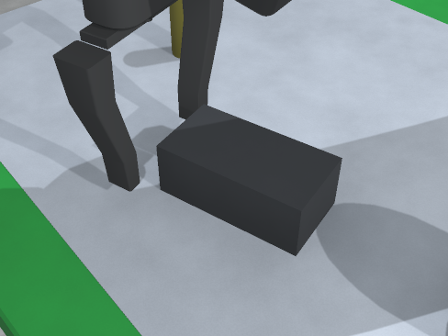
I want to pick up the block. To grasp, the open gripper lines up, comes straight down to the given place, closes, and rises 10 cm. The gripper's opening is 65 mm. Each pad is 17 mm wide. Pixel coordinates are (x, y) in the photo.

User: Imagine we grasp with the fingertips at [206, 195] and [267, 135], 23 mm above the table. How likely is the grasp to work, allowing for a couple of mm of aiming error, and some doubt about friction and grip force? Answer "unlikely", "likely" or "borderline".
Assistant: likely
